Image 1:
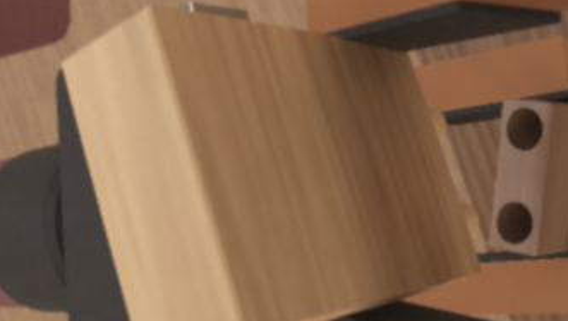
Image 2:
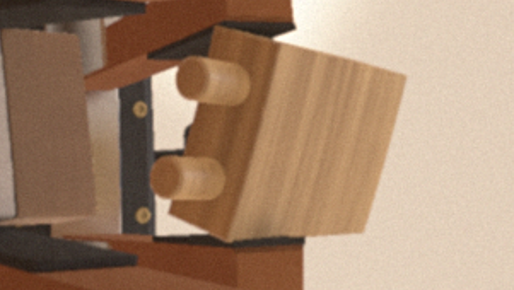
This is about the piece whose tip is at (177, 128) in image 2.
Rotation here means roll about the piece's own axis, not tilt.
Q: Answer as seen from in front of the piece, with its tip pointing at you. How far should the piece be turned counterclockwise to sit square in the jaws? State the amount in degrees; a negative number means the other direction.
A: +20
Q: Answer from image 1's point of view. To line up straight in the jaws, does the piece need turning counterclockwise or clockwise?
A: Clockwise
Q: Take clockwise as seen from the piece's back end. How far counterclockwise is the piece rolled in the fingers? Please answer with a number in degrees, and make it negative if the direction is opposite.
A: +20
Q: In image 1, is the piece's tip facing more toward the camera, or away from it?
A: Away
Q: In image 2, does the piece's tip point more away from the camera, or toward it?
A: Toward
